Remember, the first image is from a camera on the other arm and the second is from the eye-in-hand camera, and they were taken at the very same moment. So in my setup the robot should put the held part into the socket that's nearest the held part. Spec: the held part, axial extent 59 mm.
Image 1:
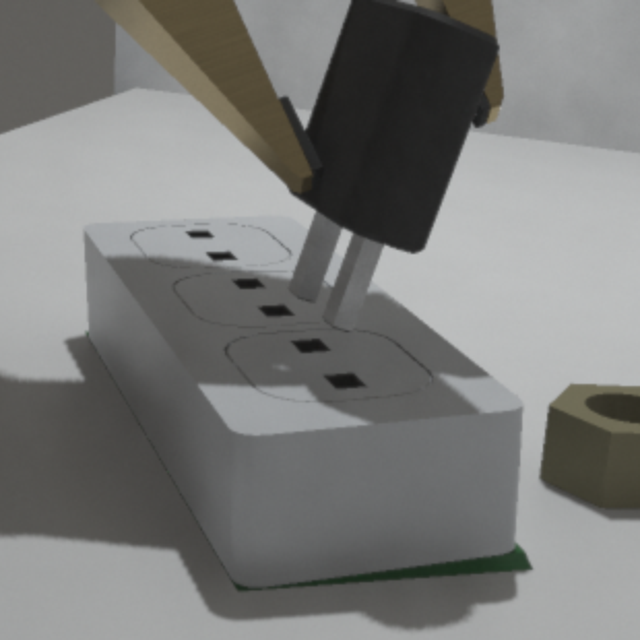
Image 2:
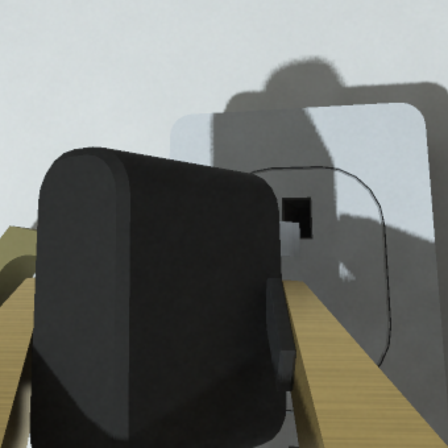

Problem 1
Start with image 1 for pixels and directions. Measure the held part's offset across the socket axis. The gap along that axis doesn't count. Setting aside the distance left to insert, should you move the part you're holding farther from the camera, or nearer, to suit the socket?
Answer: Nearer
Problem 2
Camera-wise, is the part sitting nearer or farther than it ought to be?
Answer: farther
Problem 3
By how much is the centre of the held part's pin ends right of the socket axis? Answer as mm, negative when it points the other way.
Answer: -2
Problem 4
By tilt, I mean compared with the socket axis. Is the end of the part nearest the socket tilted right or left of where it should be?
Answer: left
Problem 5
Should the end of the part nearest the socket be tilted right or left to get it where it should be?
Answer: right
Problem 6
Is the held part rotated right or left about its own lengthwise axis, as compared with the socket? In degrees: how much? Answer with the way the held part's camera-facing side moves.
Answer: 0.4° right
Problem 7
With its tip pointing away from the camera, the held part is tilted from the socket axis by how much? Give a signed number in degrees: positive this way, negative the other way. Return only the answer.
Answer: -7.7
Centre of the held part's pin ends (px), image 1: (318, 311)
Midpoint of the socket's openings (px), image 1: (327, 362)
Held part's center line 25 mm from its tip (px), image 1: (363, 187)
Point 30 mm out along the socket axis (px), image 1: (328, 206)
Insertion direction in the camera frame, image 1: [-0.05, 0.93, 0.37]
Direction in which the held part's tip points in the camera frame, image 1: [-0.36, 0.91, 0.19]
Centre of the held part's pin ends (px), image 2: (294, 299)
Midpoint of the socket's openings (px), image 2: (298, 273)
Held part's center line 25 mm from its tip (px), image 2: (218, 304)
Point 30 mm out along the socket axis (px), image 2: (271, 270)
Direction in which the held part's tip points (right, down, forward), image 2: [0.63, 0.20, 0.75]
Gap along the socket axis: 9 mm
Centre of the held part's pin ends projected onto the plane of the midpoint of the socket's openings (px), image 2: (301, 299)
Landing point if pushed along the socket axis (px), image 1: (317, 355)
